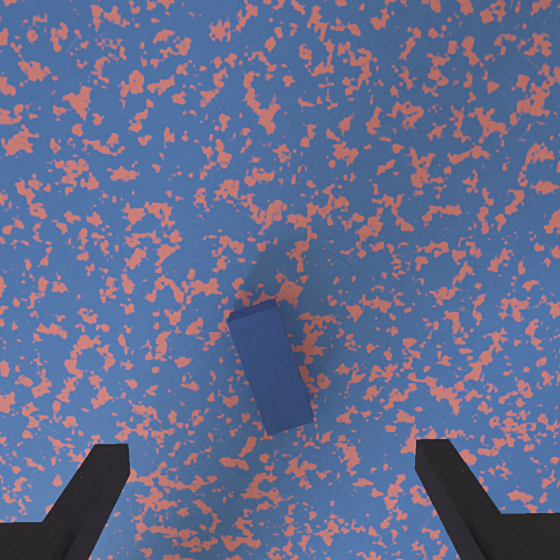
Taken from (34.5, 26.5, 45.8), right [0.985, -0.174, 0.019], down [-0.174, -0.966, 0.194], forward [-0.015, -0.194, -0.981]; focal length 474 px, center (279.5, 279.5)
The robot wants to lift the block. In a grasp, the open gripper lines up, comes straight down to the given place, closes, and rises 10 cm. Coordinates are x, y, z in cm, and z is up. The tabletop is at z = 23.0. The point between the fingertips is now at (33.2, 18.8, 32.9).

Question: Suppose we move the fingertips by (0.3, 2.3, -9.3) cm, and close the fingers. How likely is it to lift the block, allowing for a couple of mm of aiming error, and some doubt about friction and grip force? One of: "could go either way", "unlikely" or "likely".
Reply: could go either way
